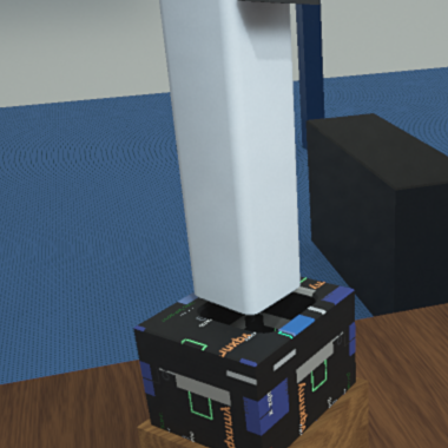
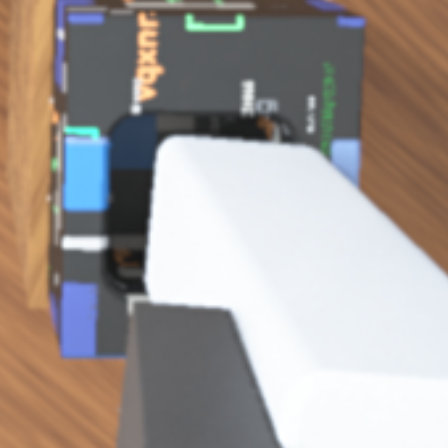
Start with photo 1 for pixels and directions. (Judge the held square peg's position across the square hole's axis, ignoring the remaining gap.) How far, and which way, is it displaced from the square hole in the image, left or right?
2.9 mm left

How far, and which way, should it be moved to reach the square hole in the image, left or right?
2.9 mm right

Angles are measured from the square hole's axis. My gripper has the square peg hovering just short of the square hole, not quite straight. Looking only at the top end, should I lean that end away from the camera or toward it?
Away from the camera.

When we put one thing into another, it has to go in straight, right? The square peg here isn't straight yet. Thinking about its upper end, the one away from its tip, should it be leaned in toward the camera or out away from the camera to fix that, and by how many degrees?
Out away from the camera, 2 degrees.

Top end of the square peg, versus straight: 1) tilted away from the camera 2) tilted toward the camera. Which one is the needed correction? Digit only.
1

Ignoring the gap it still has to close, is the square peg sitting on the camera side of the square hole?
No

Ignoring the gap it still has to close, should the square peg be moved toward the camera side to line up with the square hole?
Yes

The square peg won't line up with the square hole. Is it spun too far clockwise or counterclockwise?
It's spun 4° too far clockwise.

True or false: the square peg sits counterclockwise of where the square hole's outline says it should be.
False.
